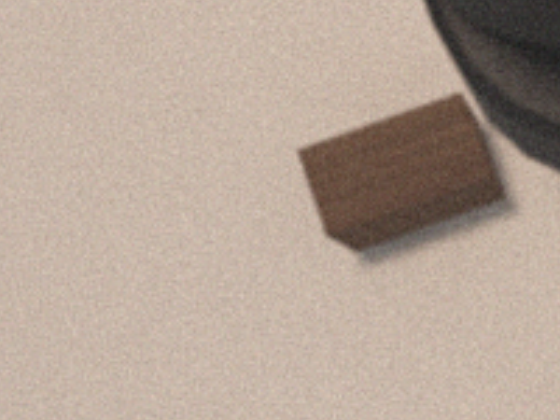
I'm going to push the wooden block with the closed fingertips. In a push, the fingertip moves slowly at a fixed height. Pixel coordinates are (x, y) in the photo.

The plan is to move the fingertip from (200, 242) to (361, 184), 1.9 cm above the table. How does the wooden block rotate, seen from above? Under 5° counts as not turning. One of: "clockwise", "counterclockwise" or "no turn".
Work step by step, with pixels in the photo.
In the photo, it goes mostly right.
The center of mass is at (406, 175). Projected to the push's height, it's at (400, 169).
The push's line passes through the center of mass.
Pushing right, through the center of mass, slides it with almost no turn.
Answer: no turn
